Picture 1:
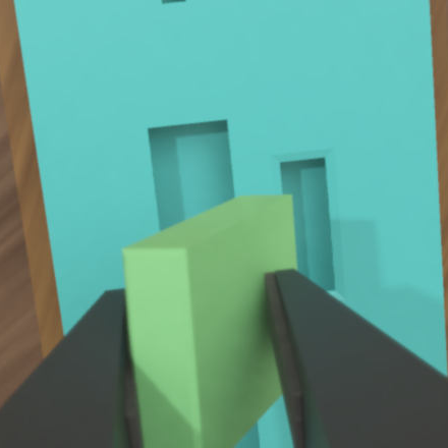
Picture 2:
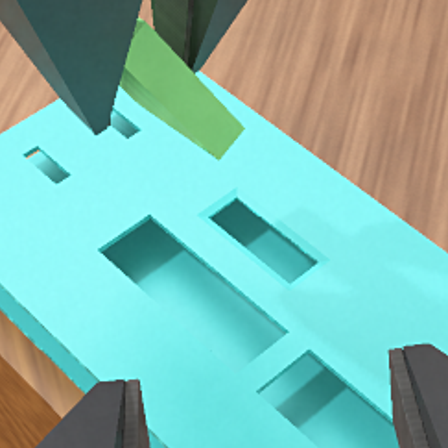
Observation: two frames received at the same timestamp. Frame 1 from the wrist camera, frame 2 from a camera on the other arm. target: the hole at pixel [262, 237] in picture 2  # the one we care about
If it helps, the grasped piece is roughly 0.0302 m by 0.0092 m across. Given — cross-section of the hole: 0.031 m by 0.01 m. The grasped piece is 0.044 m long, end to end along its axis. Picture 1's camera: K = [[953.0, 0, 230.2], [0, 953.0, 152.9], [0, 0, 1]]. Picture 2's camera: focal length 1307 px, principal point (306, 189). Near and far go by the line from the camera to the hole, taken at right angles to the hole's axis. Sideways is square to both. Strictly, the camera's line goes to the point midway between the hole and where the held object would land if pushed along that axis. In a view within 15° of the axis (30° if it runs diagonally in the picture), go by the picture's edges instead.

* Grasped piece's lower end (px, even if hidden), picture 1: (274, 281)
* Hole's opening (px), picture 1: (308, 228)
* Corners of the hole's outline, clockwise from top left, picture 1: (280, 163), (326, 158), (336, 292), (291, 297)
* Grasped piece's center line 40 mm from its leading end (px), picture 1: (172, 356)
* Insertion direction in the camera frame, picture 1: [-0.07, -0.23, 0.97]
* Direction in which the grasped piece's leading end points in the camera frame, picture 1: [0.38, -0.12, 0.92]
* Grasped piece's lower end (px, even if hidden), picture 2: (192, 117)
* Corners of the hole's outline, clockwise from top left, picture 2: (207, 215), (236, 194), (319, 259), (289, 282)
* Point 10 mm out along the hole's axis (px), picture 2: (260, 210)
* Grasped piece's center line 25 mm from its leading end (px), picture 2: (134, 59)
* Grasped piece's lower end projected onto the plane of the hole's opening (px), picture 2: (208, 249)
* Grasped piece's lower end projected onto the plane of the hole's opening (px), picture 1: (249, 206)
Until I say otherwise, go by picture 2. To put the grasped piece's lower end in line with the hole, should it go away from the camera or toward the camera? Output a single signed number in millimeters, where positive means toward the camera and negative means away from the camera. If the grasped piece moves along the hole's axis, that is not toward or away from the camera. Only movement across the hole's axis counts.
-2
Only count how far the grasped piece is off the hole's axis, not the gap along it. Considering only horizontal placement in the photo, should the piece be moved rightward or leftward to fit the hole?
It should be moved rightward.
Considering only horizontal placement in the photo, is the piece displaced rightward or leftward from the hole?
It's displaced leftward.
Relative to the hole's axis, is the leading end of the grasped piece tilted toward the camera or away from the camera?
Away
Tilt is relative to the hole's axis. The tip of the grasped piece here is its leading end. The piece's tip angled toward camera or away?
away
